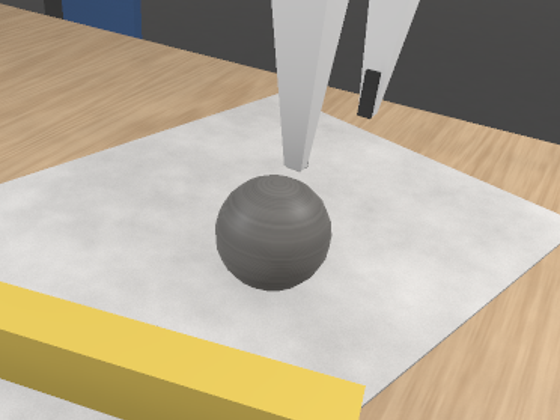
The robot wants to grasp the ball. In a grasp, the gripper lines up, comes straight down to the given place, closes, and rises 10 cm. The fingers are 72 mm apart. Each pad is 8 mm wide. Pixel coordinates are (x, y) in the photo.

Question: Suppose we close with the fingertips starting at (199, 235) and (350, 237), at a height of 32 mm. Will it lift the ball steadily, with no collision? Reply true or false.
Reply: true
